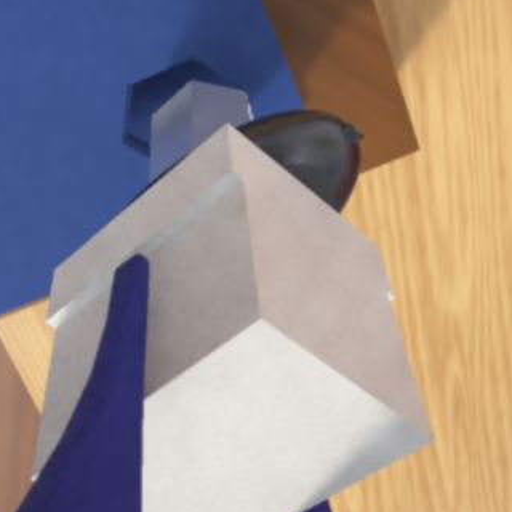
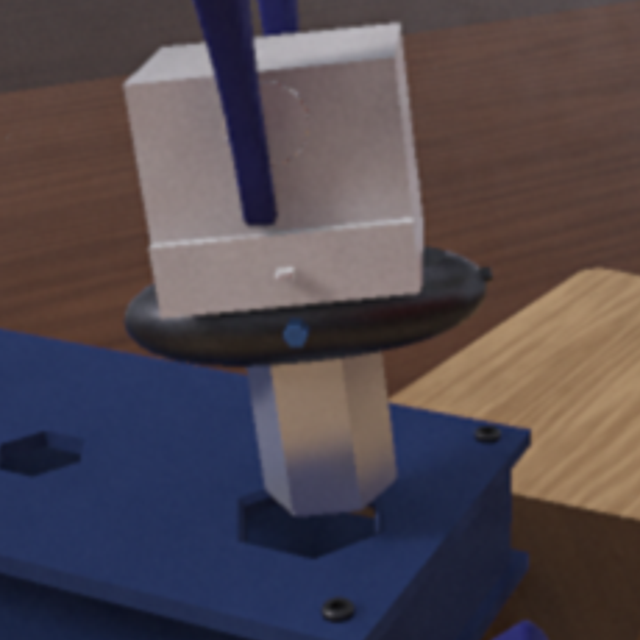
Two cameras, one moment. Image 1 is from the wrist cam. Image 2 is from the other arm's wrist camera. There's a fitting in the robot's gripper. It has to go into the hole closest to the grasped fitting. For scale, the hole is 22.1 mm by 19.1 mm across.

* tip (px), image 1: [205, 123]
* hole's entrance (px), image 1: [183, 116]
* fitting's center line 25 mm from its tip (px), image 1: [211, 217]
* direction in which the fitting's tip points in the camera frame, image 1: [0.00, -0.54, 0.84]
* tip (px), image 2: [331, 487]
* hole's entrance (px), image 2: [311, 514]
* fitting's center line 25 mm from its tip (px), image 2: [309, 325]
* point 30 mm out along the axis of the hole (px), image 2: [303, 325]
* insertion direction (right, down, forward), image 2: [0.00, 0.94, 0.35]
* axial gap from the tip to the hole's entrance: 5.2 mm
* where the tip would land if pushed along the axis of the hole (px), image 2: [333, 519]
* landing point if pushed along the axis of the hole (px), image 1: [201, 108]
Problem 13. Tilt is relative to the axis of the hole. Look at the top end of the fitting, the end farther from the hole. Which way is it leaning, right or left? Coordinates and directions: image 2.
Left
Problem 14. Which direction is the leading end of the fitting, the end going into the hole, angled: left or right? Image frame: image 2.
right
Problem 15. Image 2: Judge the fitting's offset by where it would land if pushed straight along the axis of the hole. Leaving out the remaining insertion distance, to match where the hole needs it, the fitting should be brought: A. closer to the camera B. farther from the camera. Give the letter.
B
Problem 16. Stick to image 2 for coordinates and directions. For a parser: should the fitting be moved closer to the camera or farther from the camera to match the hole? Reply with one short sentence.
It should be moved farther from the camera.
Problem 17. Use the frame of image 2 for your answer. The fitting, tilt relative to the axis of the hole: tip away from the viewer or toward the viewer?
toward
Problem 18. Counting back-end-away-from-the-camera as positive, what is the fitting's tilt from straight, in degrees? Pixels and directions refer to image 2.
3 degrees
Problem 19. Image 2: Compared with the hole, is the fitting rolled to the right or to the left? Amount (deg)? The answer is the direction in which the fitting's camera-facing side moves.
right, 23°
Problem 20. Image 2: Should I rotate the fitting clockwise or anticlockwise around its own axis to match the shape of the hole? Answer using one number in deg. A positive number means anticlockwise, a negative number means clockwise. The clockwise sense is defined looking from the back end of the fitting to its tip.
-23
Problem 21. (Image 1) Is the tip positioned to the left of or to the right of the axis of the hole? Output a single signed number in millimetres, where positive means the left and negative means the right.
-3.5
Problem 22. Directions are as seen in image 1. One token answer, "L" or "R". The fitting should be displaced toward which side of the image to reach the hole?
L
